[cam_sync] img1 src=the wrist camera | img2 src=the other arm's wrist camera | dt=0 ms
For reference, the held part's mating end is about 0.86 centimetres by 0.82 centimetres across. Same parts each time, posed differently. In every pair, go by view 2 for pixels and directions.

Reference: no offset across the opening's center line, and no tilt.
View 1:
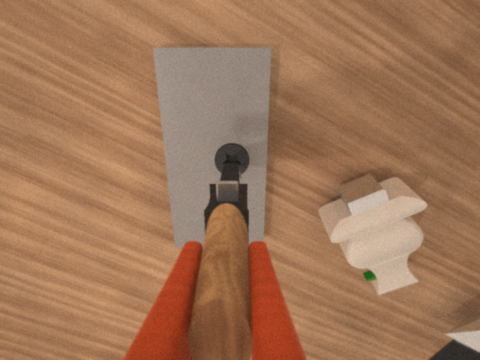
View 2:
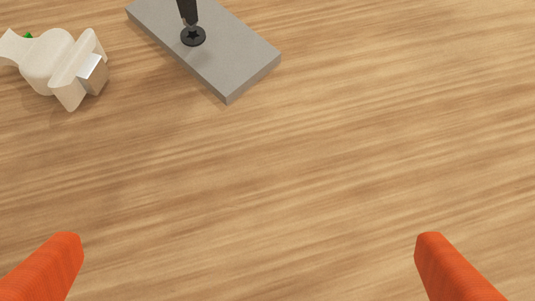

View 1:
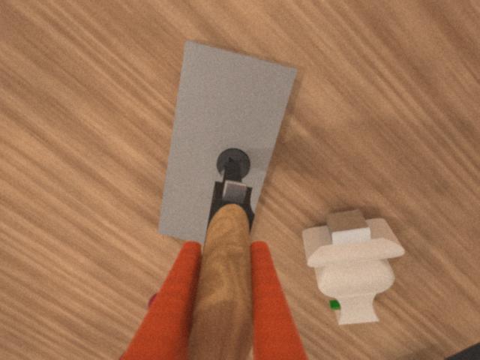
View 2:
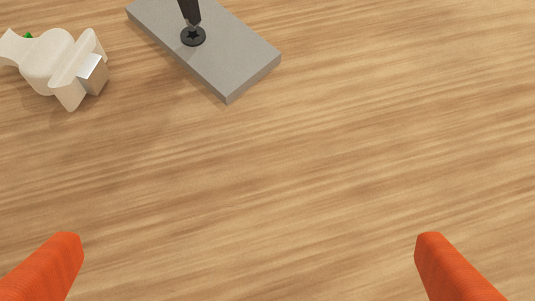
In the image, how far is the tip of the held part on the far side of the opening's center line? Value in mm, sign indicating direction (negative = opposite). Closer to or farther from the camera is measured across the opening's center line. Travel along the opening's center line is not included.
-2.4
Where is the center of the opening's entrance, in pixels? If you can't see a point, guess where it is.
(192, 34)
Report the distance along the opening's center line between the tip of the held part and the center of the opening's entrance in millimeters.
10.8 mm

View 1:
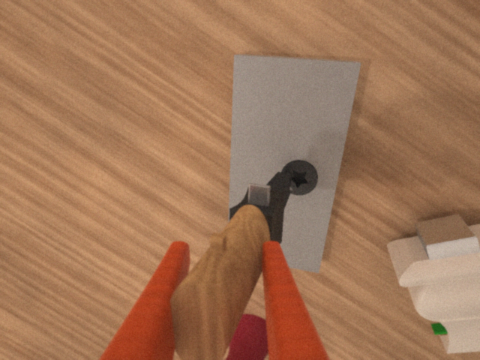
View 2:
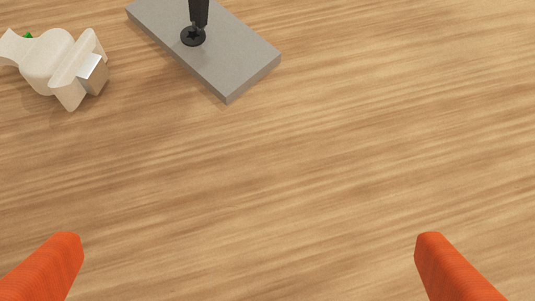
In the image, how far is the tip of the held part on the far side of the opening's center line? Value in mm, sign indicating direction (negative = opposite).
+2.6
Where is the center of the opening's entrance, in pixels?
(192, 34)
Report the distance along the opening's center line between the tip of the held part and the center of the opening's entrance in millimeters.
1.7 mm
